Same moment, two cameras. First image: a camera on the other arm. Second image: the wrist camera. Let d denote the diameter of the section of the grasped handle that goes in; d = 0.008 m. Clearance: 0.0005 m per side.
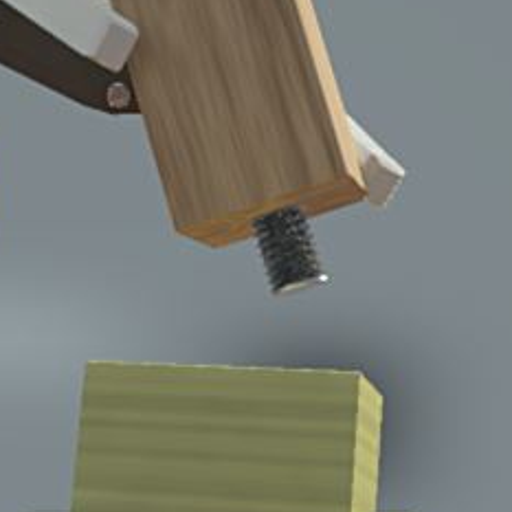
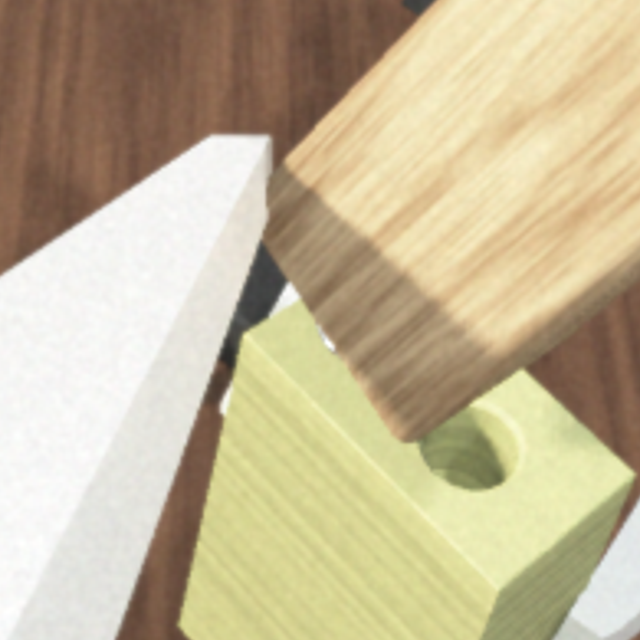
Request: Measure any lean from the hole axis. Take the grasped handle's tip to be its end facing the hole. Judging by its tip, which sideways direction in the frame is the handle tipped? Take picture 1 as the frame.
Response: Right

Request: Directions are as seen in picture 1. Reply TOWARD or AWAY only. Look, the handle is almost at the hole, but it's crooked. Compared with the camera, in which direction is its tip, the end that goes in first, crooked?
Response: AWAY

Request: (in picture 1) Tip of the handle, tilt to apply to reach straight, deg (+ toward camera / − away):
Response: 4°

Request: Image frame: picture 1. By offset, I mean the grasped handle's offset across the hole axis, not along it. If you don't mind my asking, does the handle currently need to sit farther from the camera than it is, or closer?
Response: closer

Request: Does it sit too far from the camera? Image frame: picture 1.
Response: Yes.

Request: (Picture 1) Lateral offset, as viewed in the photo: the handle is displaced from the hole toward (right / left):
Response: Right

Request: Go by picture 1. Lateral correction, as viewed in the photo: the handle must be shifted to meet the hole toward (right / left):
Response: Left
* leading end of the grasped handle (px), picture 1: (299, 289)
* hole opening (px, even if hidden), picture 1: (200, 377)
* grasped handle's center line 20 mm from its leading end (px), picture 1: (257, 148)
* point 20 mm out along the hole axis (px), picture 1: (213, 225)
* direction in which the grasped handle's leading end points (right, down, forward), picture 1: [0.28, 0.95, -0.11]
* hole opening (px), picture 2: (472, 443)
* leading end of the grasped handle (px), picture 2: (352, 325)
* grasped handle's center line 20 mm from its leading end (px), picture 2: (472, 214)
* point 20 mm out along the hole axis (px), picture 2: (519, 305)
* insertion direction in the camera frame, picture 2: [-0.21, 0.78, 0.59]
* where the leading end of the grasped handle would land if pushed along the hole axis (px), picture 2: (326, 420)
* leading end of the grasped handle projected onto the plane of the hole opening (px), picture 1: (292, 391)
